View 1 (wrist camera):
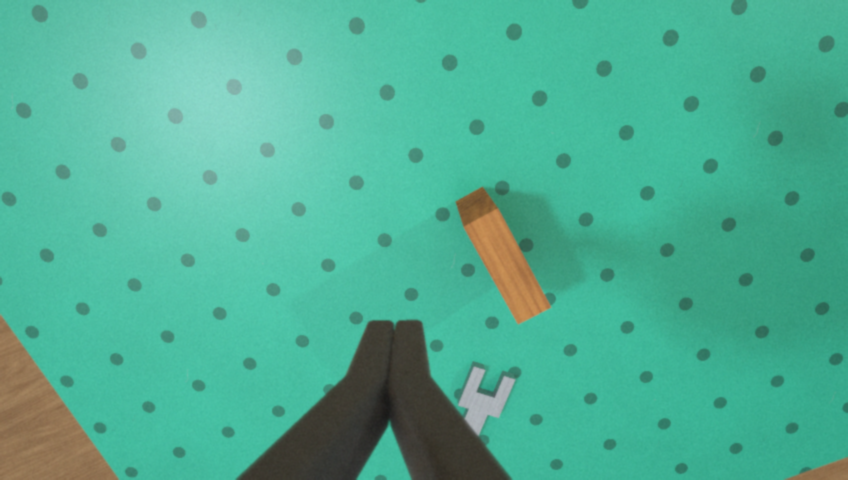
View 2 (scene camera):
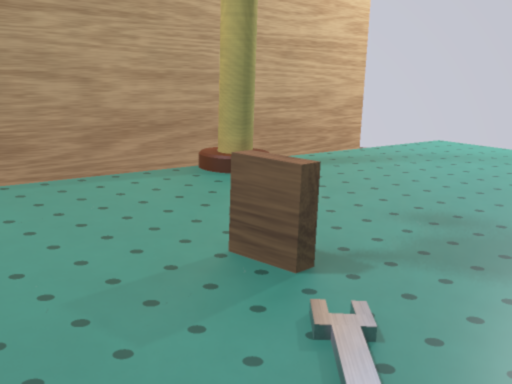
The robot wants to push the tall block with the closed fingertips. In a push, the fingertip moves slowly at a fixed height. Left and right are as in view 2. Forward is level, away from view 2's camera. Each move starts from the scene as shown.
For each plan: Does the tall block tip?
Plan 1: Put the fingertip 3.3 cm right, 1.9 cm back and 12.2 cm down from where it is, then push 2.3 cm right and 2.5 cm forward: Yes.
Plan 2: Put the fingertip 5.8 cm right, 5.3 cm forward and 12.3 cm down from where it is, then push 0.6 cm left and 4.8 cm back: Yes.
